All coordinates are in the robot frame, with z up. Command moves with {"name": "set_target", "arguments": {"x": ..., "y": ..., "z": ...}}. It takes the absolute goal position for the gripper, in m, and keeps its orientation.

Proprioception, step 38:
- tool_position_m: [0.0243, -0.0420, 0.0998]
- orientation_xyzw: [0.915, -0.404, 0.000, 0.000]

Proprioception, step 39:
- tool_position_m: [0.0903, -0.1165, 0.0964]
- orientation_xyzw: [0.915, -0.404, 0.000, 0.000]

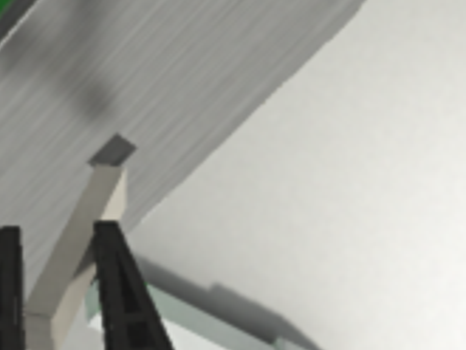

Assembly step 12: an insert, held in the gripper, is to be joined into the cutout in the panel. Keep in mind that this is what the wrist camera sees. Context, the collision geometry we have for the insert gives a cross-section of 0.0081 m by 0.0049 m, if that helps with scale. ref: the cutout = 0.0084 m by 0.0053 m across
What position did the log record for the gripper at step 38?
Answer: [0.0243, -0.0420, 0.0998]

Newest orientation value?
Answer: [0.915, -0.404, 0.000, 0.000]

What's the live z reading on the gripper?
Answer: 0.0964 m

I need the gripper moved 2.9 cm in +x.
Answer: {"name": "set_target", "arguments": {"x": 0.1193, "y": -0.1165, "z": 0.0964}}
